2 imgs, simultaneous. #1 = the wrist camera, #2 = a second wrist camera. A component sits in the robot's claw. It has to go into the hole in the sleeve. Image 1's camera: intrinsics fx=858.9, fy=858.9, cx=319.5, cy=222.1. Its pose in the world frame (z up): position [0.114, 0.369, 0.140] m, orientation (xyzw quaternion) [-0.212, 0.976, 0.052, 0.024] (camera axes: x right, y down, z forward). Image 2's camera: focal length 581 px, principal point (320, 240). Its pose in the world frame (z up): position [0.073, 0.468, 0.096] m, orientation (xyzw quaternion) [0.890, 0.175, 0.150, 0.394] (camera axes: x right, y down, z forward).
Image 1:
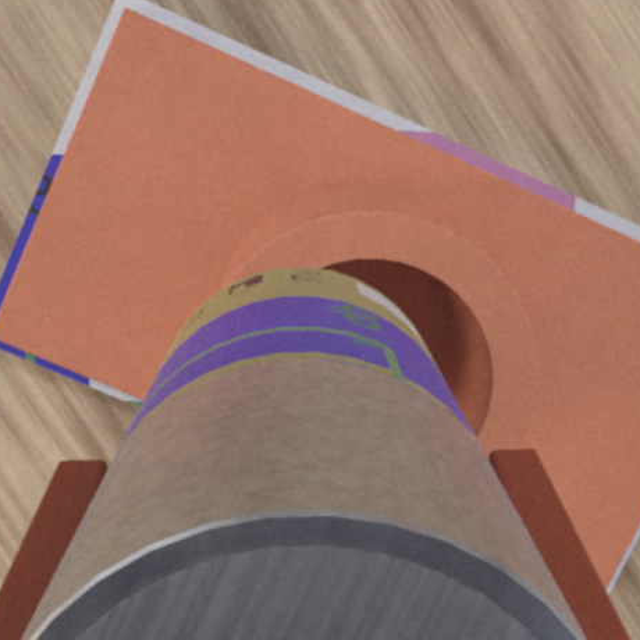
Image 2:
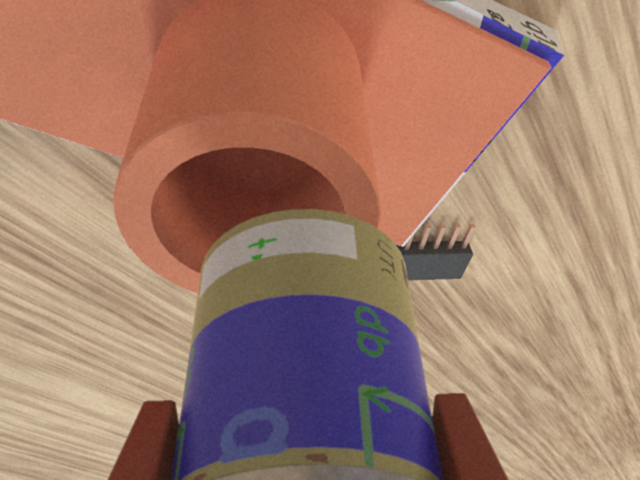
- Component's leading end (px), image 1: (298, 403)
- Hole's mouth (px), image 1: (368, 382)
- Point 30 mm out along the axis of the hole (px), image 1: (394, 480)
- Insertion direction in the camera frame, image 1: [-0.03, -0.13, 0.99]
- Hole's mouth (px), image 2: (249, 224)
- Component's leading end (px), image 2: (304, 280)
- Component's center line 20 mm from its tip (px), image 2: (305, 392)
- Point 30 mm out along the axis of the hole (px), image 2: (238, 378)
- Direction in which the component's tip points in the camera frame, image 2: [-0.03, -0.73, 0.68]
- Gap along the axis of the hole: 11.6 mm
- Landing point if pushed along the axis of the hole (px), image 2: (303, 229)
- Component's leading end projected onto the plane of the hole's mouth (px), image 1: (297, 372)
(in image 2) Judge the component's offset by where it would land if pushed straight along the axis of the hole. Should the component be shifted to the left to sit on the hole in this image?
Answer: Yes
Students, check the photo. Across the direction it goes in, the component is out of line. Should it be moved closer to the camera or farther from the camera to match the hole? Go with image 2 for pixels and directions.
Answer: Closer
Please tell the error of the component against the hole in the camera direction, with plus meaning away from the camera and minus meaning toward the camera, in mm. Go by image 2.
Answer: +0.9 mm
